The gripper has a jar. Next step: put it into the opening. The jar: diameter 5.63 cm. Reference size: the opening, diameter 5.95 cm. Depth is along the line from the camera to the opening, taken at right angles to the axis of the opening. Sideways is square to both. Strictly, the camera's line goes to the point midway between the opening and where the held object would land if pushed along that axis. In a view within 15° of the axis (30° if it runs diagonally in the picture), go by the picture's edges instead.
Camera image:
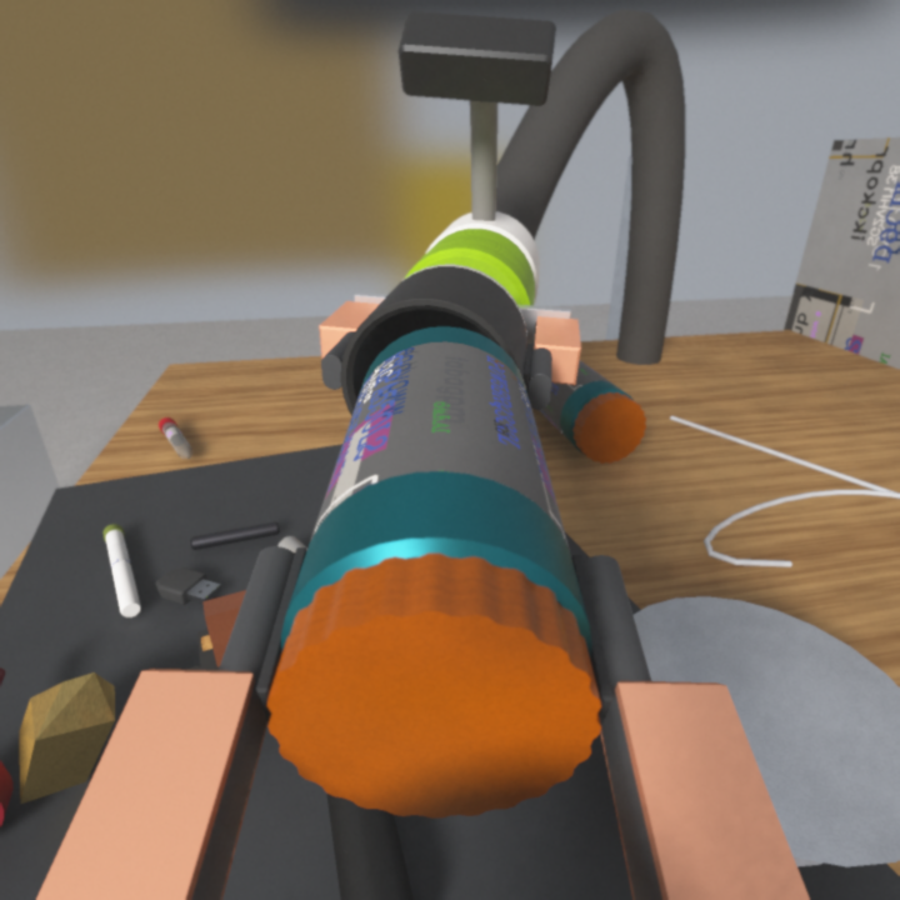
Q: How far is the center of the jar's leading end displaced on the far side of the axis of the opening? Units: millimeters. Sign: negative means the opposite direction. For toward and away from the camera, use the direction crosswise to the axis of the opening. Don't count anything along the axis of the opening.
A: -5
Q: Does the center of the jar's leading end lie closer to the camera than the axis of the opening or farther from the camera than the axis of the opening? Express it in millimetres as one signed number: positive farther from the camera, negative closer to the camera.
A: -5
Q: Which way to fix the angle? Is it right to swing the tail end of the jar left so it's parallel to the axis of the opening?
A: yes
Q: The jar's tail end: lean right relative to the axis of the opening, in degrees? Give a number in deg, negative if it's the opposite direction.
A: 8
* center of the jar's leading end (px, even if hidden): (444,404)
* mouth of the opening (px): (429,390)
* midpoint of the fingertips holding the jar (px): (439,572)
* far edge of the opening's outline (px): (403,452)
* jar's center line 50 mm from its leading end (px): (441,487)
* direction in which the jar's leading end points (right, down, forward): [0.00, -0.51, 0.86]
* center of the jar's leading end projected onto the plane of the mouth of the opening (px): (451,386)
